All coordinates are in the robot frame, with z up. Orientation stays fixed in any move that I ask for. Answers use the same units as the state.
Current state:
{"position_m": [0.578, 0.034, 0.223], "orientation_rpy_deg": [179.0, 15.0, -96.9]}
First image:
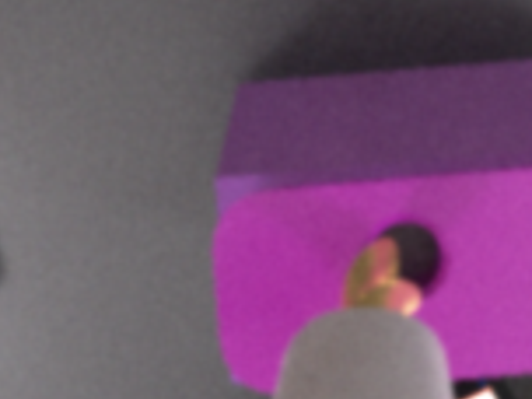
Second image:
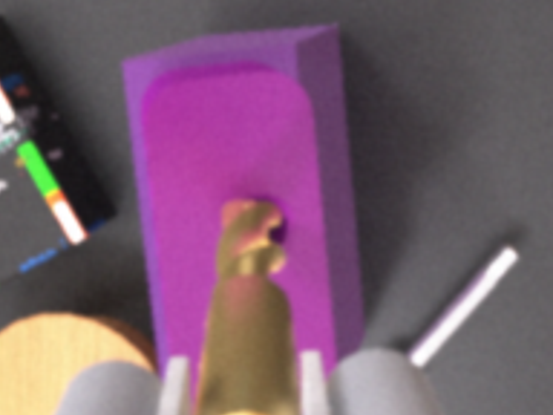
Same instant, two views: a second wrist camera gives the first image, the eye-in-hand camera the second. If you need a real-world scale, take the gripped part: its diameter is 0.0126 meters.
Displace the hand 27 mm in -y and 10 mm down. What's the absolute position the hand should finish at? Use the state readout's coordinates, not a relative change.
[0.578, 0.007, 0.213]
